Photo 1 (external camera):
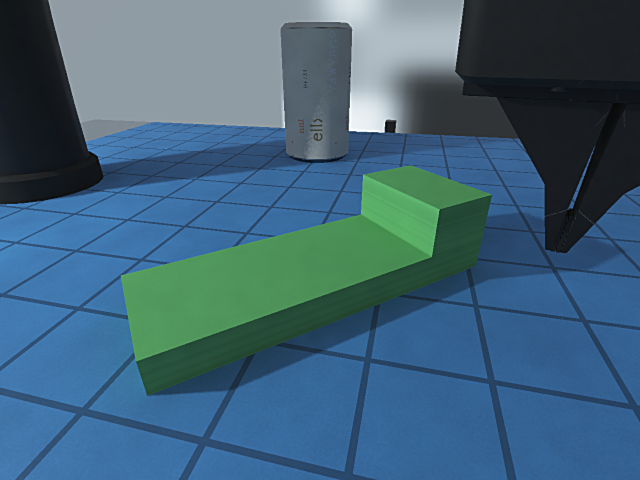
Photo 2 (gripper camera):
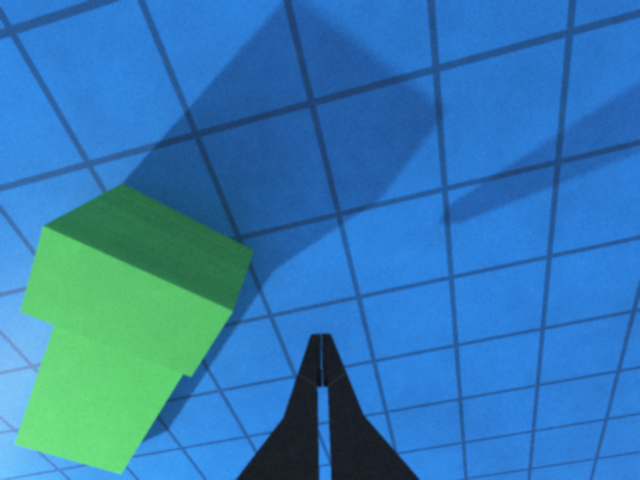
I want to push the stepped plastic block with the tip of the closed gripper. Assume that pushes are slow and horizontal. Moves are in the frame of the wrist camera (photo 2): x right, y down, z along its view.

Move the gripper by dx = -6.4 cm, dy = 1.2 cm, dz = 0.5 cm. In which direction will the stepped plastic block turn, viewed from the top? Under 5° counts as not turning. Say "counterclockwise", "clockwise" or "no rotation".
no rotation

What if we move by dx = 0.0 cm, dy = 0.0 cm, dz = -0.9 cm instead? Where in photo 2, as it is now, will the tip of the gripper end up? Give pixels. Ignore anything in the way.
(321, 345)

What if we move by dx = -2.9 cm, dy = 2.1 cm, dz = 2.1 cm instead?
(256, 369)
